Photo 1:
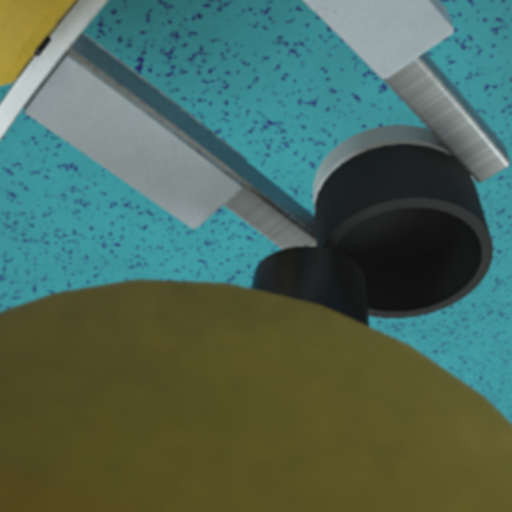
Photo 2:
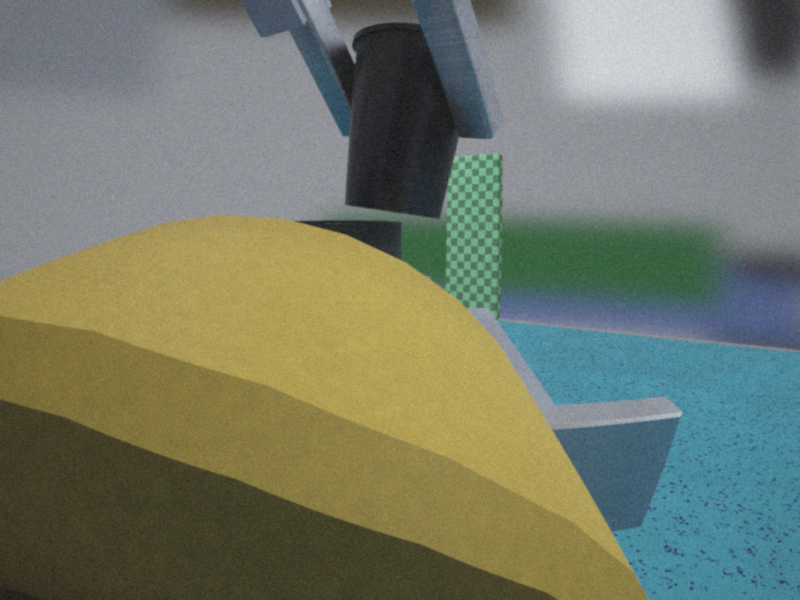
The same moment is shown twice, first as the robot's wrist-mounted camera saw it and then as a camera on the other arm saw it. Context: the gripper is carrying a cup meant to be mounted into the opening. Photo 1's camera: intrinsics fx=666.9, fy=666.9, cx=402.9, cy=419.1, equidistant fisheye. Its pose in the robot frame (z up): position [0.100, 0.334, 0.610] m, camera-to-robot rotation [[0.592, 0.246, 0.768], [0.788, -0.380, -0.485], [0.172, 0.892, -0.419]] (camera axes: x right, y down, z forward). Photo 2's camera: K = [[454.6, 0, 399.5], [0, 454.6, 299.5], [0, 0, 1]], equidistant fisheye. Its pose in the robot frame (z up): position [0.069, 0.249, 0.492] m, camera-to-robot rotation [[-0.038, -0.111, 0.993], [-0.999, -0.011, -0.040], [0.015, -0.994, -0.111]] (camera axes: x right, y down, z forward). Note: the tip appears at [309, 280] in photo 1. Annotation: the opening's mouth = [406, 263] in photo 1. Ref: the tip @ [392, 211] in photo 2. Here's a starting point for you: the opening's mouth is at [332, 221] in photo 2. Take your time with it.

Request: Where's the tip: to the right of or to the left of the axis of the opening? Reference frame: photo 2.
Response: right
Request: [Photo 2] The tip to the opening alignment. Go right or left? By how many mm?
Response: 19 mm left
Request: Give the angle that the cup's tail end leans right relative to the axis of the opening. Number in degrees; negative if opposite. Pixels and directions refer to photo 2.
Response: 8
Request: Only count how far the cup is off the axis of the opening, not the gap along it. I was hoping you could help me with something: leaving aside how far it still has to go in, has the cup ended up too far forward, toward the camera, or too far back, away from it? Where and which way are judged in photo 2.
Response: forward
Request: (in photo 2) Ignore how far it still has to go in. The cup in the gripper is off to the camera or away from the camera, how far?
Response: To the camera, 18 mm.
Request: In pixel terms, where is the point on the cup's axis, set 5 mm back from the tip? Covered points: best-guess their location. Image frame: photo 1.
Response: [308, 296]
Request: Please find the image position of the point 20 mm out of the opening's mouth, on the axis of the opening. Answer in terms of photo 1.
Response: [416, 322]
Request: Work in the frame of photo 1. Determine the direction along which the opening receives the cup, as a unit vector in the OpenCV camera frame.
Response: [-0.13, -0.87, 0.48]
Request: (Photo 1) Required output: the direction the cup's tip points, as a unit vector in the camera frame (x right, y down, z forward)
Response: [-0.03, -0.91, 0.41]
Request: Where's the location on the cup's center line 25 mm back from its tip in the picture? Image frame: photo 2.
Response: [404, 131]
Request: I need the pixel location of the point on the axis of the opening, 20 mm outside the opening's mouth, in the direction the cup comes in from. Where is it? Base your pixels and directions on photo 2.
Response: [333, 163]
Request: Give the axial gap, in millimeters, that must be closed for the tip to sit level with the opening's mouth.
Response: 3 mm
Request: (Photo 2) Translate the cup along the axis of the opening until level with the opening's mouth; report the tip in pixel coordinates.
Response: [392, 223]
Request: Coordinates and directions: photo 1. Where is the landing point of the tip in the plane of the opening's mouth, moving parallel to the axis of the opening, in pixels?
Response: [308, 271]
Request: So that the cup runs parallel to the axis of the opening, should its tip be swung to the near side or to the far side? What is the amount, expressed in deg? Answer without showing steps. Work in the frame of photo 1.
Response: 5° to the far side
